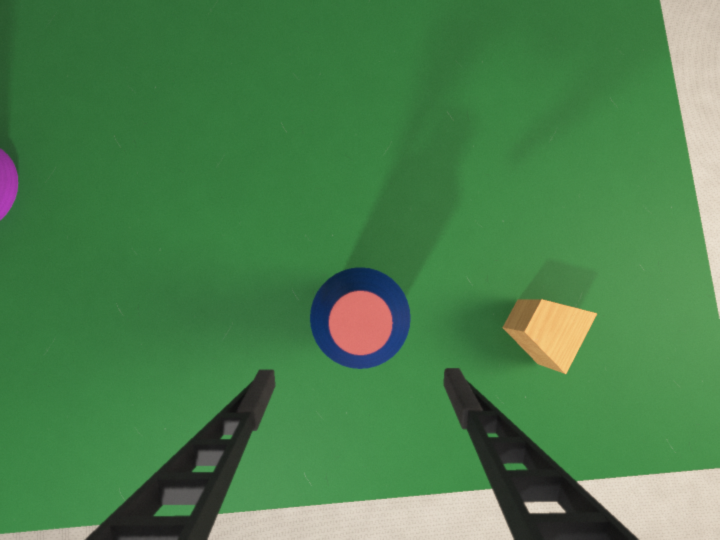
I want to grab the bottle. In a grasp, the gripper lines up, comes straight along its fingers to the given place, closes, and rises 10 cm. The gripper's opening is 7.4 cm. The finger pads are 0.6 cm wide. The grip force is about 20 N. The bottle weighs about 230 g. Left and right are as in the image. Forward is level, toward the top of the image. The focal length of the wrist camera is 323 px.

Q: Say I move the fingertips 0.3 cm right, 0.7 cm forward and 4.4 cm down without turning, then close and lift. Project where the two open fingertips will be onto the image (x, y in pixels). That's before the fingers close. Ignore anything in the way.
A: (299, 347) and (428, 347)

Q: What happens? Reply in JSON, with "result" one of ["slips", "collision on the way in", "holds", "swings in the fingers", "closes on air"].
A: {"result": "slips"}

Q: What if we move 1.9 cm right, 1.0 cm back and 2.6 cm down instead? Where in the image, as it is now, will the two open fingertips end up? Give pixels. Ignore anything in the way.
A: (324, 385) and (467, 384)

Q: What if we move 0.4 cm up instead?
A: (272, 380) and (446, 379)
